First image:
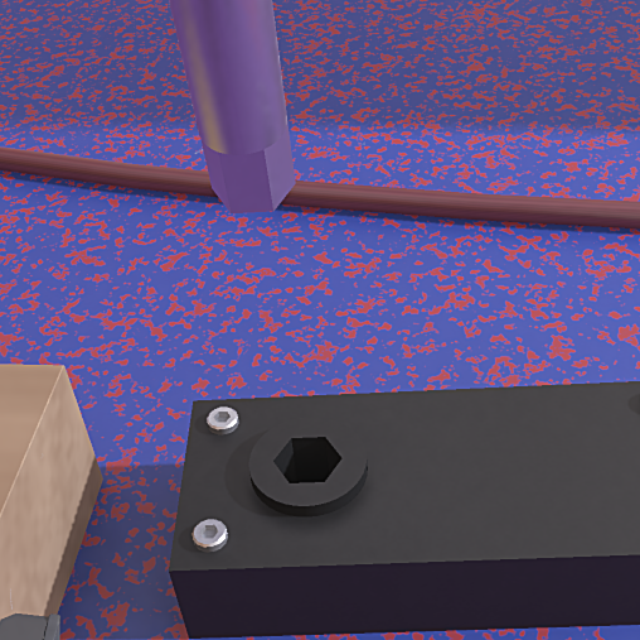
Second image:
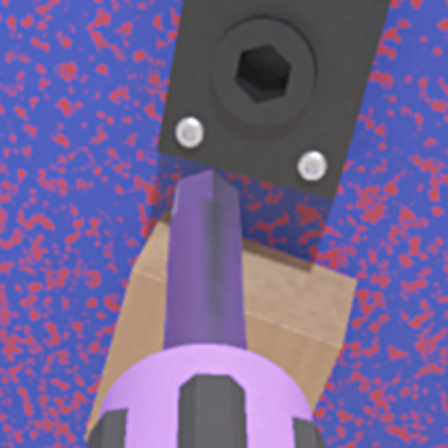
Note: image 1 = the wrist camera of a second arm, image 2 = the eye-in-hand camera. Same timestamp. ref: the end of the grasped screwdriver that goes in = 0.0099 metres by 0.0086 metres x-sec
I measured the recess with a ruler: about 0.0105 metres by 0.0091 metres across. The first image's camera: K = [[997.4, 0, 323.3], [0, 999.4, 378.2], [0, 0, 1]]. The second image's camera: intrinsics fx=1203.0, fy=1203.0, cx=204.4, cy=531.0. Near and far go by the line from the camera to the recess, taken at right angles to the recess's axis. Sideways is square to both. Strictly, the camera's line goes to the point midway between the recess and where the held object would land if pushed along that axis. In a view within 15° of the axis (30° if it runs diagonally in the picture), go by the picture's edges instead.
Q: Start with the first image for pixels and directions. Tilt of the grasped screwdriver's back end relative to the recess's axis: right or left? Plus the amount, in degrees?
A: Left, 1 degree
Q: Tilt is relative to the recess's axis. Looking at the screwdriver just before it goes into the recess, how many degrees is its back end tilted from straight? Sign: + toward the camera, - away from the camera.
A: +12°
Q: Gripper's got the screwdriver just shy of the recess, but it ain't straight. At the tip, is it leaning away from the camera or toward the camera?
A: Away
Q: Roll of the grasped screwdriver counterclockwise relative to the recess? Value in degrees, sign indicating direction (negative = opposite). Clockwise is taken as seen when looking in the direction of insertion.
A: 0
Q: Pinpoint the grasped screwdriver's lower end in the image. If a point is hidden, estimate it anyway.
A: (254, 189)
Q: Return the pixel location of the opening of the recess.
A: (307, 459)
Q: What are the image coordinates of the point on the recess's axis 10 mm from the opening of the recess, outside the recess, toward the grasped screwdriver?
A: (302, 413)
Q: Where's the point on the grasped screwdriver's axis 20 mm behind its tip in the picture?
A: (229, 46)
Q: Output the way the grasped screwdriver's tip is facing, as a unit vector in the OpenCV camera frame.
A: [0.07, 0.57, 0.82]
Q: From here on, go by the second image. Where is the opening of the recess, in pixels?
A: (262, 74)
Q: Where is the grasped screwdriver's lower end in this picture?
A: (205, 200)
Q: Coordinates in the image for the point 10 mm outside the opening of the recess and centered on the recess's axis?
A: (253, 93)
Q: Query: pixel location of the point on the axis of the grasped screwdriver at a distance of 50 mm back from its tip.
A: (205, 403)
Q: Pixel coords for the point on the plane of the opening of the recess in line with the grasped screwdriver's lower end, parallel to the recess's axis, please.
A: (260, 87)
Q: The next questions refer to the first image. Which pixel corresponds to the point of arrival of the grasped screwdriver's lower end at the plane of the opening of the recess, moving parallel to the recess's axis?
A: (291, 460)
